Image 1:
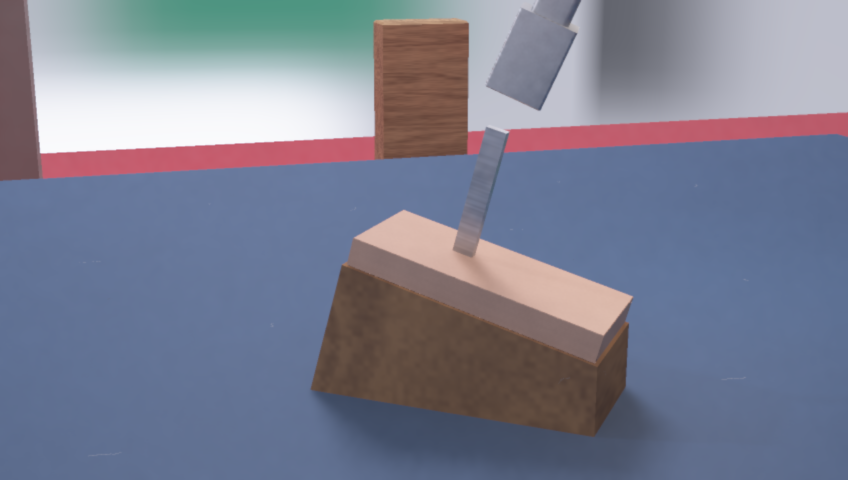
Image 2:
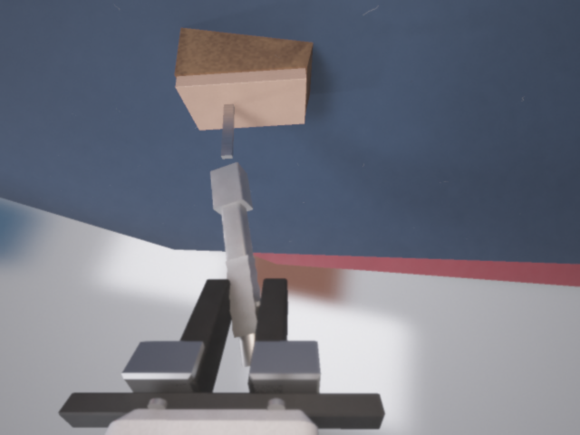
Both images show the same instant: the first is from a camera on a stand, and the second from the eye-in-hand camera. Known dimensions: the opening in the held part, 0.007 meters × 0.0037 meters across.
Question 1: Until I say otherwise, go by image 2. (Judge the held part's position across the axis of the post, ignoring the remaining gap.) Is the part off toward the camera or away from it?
toward
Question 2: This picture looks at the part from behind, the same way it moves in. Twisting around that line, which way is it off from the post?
Counterclockwise.
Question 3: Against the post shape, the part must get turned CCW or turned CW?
CW
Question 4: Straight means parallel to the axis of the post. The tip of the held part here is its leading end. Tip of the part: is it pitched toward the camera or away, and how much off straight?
Away, 5.4°
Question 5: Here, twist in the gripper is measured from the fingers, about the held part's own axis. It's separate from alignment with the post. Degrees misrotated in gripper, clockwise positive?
-13.2°
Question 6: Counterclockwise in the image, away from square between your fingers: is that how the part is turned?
Yes
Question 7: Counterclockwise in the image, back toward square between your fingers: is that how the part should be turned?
No
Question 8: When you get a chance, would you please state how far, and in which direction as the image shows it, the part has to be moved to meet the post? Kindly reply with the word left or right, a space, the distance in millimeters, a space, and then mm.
left 1.7 mm
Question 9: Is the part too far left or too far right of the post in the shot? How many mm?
Right, 1.7 mm
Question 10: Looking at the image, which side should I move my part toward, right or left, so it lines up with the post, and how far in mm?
Left, 1.7 mm
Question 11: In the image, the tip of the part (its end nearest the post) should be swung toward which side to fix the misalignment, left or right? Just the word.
right
